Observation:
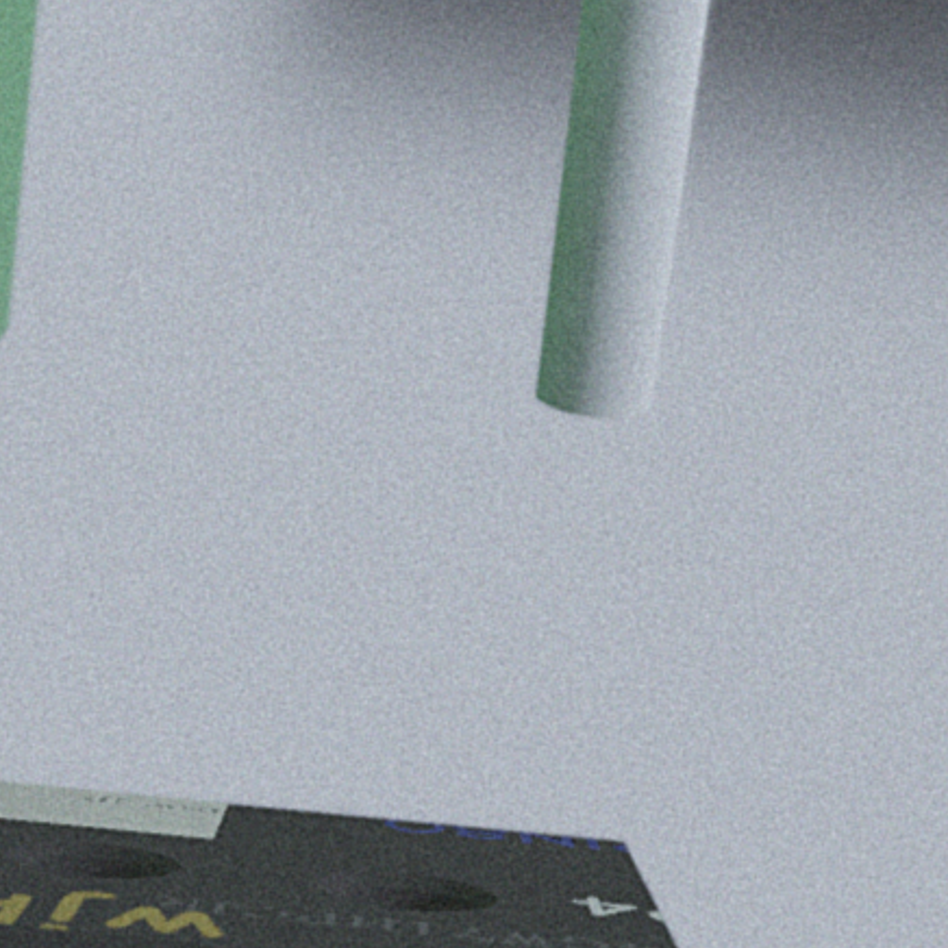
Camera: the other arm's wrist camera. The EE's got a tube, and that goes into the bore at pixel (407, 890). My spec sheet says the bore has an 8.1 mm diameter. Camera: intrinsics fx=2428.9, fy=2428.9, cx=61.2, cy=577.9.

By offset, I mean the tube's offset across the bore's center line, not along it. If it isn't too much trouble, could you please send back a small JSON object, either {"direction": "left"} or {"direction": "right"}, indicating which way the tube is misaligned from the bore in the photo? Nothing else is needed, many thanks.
{"direction": "right"}

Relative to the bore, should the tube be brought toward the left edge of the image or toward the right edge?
It should be brought toward the left edge.

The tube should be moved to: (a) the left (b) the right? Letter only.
a

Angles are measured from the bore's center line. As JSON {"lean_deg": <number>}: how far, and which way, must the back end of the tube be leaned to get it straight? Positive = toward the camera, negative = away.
{"lean_deg": -18}

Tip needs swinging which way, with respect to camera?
Toward the camera.

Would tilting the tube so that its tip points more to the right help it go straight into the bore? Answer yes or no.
yes

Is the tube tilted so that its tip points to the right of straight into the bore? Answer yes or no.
no

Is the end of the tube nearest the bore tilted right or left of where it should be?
left

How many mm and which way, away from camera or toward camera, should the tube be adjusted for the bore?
2.7 mm toward the camera.

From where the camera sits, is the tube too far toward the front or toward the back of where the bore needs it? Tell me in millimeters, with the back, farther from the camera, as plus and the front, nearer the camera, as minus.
+2.7 mm
